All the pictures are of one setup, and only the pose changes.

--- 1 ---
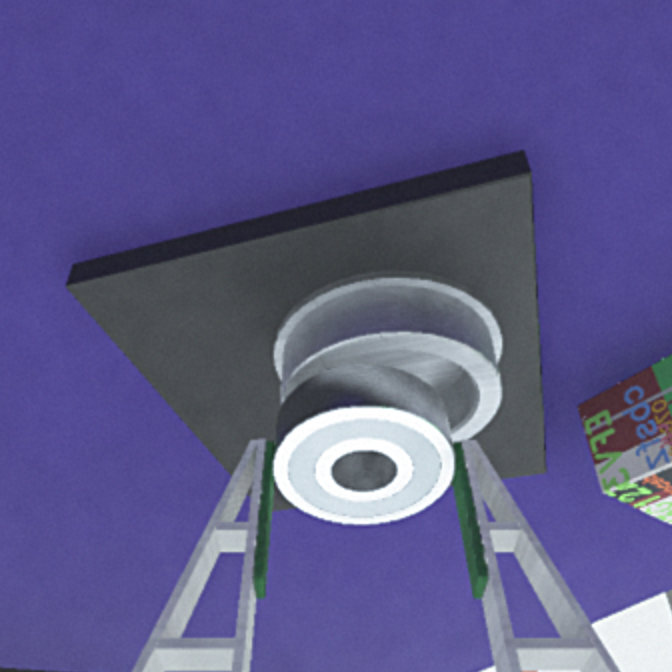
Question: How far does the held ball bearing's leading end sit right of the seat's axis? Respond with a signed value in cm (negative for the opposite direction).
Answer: -0.66

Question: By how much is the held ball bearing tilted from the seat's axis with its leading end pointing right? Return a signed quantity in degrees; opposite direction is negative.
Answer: -1

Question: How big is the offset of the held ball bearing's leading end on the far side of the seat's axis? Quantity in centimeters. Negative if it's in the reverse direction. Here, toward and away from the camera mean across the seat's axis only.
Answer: 0.05
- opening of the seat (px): [390, 406]
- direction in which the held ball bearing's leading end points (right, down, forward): [0.00, -0.68, 0.73]

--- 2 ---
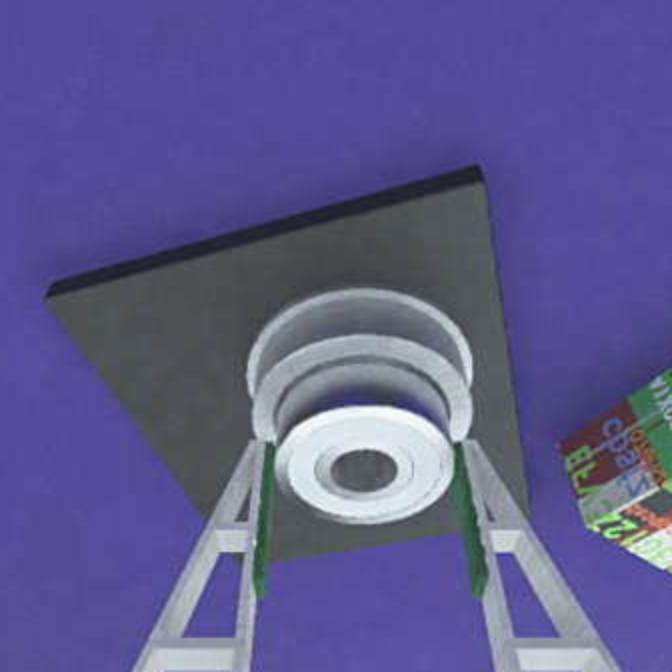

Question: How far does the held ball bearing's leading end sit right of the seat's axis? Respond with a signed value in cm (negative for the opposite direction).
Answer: 0.00

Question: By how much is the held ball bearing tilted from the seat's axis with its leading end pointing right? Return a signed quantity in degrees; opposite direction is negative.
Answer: 0

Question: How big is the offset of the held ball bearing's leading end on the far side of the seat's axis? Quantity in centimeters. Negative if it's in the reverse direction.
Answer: 0.01
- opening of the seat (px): [361, 422]
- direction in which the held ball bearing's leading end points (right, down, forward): [0.00, -0.67, 0.74]

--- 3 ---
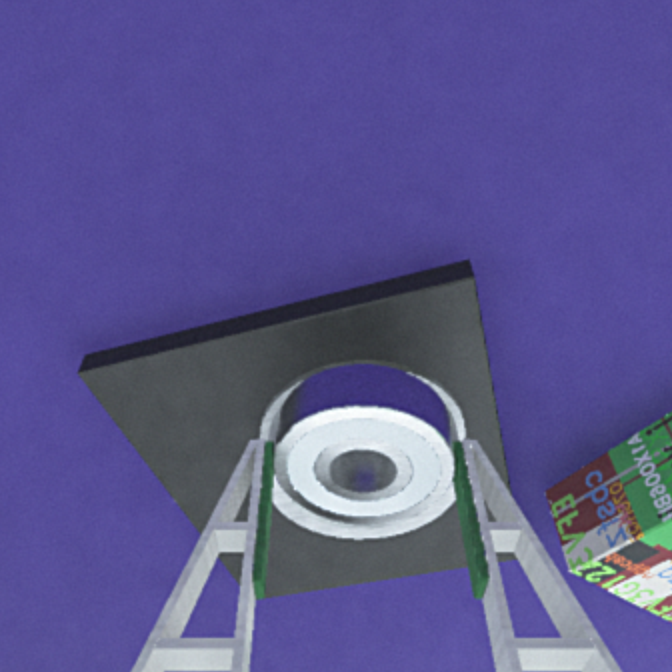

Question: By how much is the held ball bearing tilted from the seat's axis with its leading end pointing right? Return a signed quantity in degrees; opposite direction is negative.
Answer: 3

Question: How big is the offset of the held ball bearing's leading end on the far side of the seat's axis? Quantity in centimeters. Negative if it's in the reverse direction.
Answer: -2.14
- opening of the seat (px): [364, 483]
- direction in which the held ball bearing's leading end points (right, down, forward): [0.06, -0.68, 0.73]

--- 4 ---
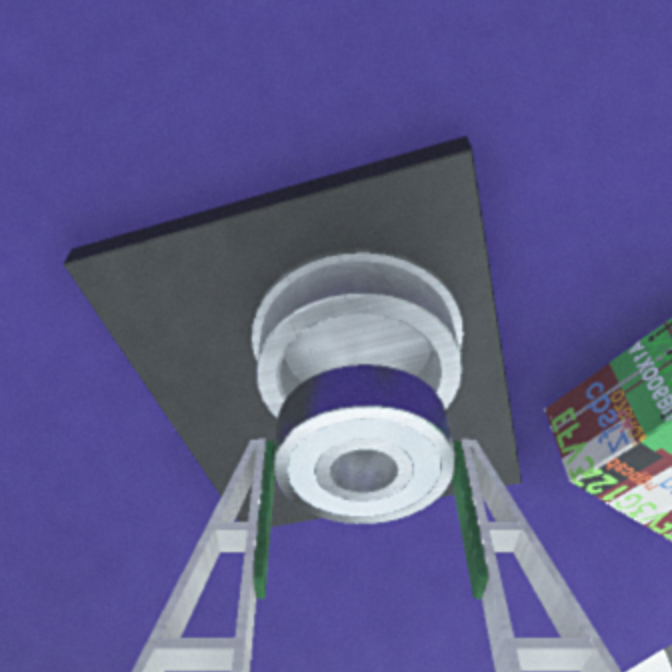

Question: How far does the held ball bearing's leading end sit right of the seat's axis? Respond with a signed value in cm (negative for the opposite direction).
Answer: 0.00

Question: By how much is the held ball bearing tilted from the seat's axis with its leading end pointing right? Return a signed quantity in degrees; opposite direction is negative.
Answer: 0

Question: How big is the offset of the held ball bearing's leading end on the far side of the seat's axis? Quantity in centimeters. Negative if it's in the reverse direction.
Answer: -0.01
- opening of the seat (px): [358, 379]
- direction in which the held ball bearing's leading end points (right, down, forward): [0.00, -0.68, 0.73]

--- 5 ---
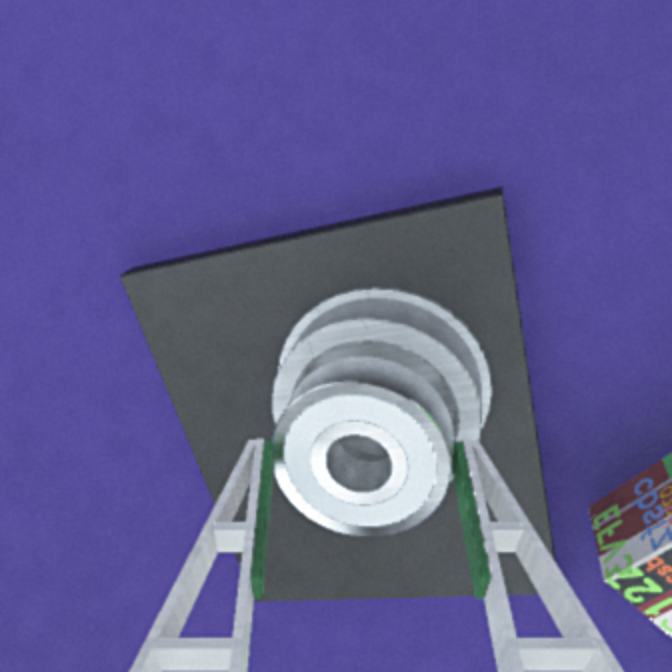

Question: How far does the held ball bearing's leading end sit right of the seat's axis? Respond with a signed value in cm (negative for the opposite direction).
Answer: -0.01

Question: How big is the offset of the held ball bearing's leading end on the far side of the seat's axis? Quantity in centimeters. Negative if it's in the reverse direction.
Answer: 0.00
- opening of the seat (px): [372, 417]
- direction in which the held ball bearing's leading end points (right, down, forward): [0.21, -0.43, 0.88]
